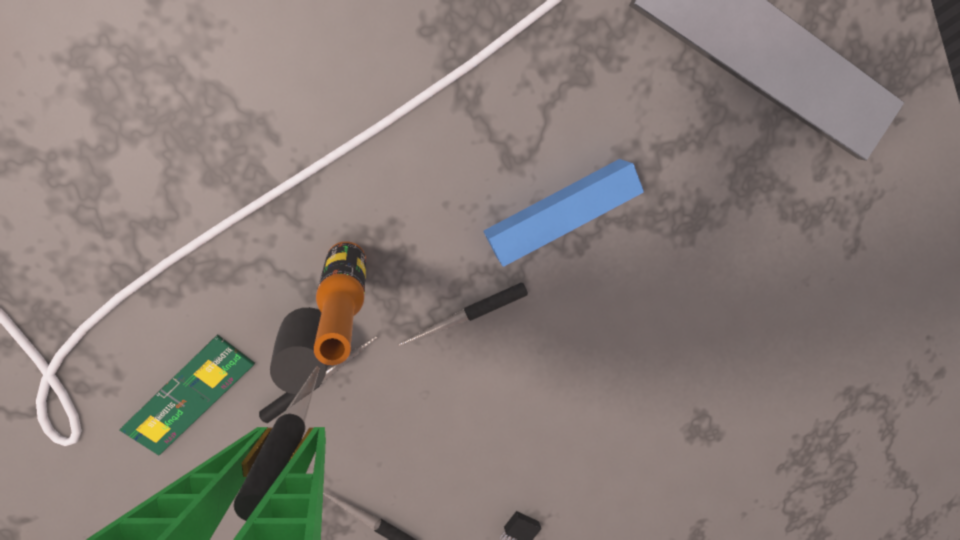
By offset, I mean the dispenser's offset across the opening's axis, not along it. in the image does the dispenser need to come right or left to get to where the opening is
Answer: right
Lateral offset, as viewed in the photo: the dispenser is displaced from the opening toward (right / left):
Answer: Left
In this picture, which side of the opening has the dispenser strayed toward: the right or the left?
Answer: It has strayed toward the left.
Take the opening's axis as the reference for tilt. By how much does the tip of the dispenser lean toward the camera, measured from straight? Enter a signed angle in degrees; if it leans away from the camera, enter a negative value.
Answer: -4°
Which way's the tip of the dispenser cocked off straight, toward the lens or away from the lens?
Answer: Away
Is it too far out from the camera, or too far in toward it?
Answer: Too far out from the camera, 6 mm.
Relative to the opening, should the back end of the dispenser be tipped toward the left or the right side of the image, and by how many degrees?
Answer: Toward the right side, 5 degrees
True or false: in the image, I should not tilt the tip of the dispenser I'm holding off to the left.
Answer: False
